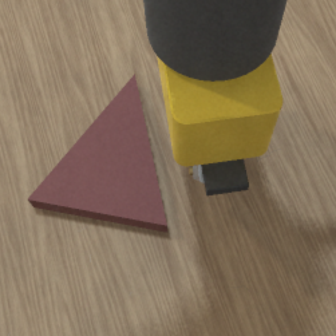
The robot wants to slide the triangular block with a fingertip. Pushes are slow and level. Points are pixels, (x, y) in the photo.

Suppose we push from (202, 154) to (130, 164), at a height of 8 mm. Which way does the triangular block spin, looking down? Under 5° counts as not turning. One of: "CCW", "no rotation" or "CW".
no rotation
